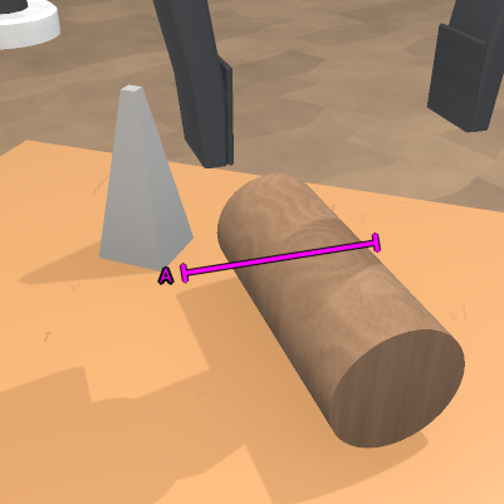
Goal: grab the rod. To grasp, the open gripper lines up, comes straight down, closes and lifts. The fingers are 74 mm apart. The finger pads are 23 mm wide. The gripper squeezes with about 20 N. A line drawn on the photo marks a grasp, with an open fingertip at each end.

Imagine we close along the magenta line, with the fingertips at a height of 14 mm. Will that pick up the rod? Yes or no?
Yes
